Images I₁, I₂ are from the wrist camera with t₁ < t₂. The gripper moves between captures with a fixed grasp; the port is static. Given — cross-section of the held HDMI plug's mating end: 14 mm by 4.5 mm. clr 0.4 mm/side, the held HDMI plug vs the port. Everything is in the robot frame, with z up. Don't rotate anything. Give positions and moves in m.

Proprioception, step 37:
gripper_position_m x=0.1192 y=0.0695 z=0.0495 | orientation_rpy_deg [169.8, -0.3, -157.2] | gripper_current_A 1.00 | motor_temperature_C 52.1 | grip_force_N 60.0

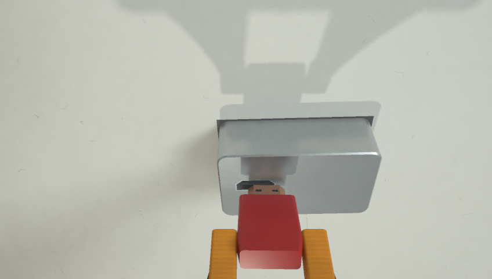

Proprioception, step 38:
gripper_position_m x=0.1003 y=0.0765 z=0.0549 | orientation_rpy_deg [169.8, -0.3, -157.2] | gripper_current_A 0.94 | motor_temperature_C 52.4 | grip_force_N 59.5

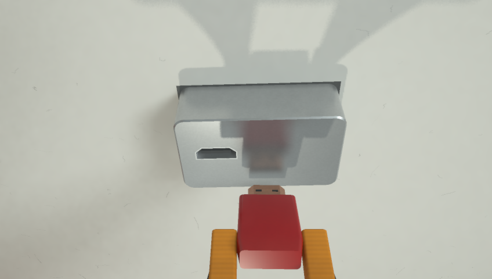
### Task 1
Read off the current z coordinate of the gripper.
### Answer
0.0549

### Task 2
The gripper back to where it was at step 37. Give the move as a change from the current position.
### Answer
x=0.0189 y=-0.0070 z=-0.0054
